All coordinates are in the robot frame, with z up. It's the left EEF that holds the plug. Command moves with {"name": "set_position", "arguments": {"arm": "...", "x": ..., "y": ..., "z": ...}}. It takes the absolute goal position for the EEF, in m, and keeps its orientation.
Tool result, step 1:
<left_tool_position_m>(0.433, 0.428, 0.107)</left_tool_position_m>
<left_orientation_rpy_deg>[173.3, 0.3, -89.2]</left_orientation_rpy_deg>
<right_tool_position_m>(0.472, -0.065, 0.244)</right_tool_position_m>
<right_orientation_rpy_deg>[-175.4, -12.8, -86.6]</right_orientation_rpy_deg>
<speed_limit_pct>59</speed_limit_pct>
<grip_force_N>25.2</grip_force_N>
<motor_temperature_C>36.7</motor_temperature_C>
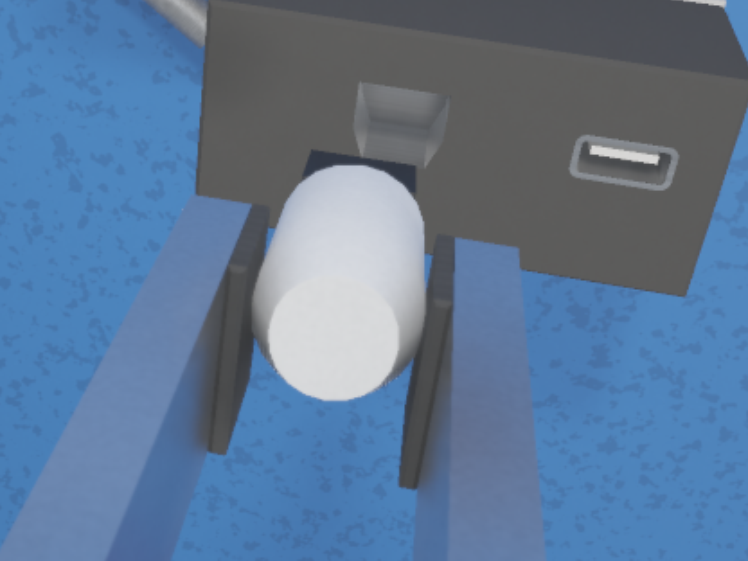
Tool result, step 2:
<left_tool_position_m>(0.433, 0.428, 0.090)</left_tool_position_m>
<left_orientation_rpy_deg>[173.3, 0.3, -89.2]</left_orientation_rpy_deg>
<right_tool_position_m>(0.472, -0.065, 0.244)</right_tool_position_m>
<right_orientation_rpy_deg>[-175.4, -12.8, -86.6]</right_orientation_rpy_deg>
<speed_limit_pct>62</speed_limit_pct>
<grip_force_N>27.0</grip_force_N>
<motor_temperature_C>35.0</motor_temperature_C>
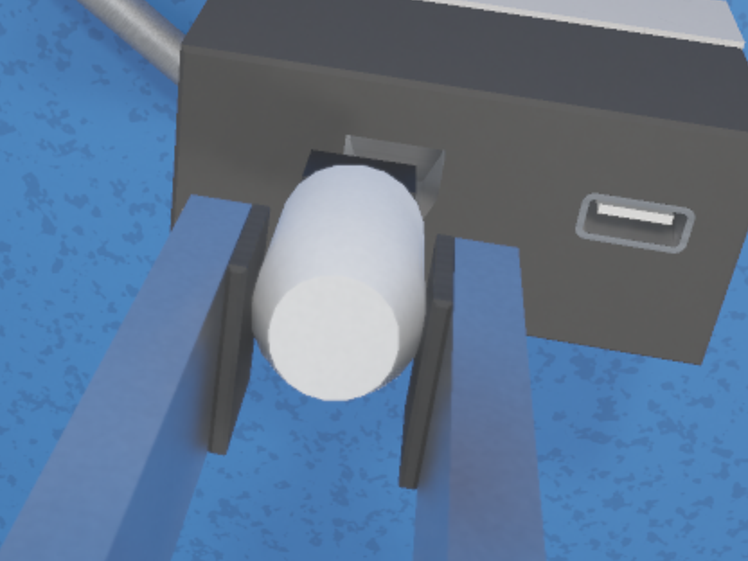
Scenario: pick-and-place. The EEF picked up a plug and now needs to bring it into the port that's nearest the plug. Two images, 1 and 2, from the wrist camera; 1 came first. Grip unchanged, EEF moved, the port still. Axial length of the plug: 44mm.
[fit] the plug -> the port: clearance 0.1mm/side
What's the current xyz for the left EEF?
(0.433, 0.428, 0.090)
